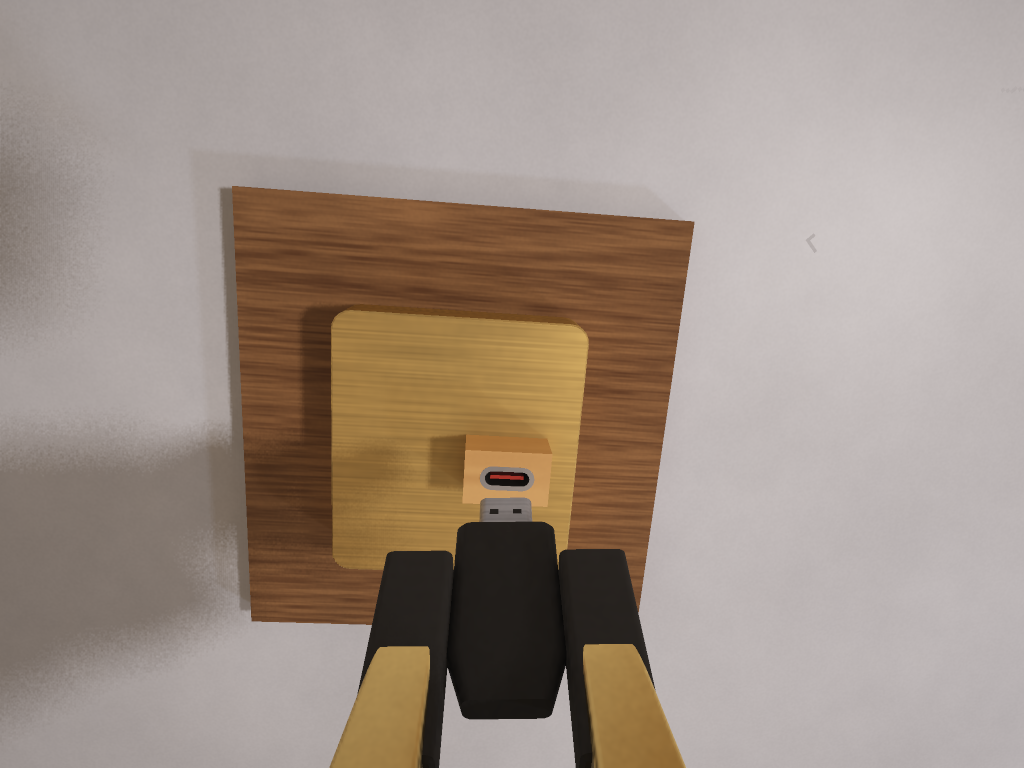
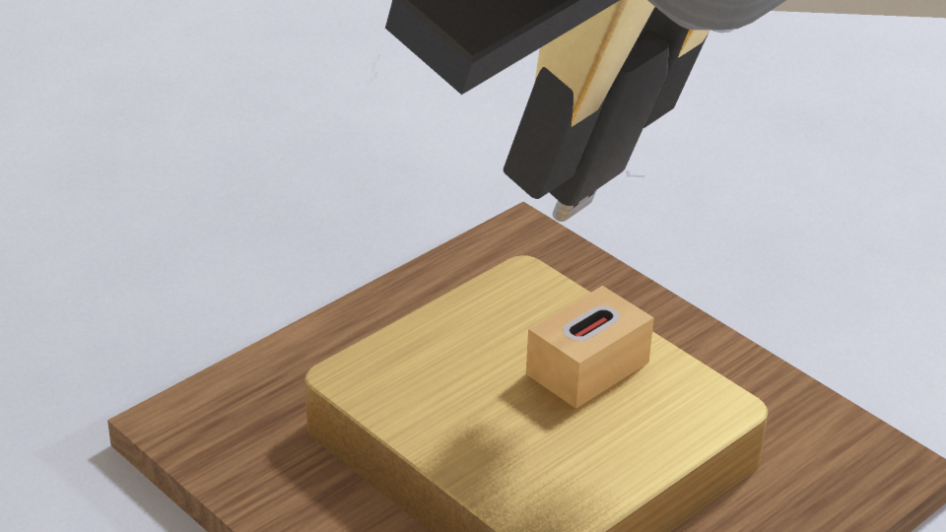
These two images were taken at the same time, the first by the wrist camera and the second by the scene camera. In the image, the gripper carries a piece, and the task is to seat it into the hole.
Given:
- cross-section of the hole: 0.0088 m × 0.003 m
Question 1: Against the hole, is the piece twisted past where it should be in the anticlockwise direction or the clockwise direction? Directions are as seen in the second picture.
anticlockwise
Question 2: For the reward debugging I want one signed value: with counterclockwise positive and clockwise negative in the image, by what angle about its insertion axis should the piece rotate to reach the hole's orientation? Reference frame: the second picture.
-5°
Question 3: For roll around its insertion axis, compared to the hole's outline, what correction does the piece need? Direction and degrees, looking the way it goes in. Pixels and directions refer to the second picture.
Clockwise 5°
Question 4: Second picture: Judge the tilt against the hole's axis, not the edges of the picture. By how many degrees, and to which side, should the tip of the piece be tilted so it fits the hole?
13° to the right
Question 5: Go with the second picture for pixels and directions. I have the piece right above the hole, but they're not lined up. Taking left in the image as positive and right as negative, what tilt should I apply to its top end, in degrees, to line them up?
13°
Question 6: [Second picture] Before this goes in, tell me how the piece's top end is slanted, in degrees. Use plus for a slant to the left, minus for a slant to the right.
-13°
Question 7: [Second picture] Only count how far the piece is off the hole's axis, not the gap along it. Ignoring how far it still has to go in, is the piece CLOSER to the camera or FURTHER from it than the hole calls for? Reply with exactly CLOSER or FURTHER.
FURTHER
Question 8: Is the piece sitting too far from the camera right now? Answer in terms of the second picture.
Yes
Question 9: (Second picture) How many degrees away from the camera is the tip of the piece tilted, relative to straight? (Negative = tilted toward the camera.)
13°
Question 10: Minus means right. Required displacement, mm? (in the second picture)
-4.4 mm
